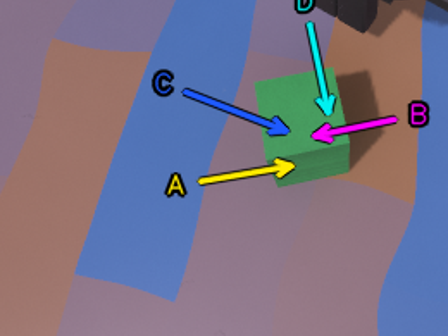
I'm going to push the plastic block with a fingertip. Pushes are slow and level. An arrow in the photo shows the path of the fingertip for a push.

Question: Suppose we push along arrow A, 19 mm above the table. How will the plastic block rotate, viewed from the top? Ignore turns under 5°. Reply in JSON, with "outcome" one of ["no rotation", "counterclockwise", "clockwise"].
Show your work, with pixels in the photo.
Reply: The push goes from (200, 181) to (291, 166).
In the photo, it goes mostly right.
The center of mass is at (304, 130).
The push's line passes below the center of mass.
Pushing right, below the center of mass, turns it counterclockwise.
Answer: {"outcome": "counterclockwise"}
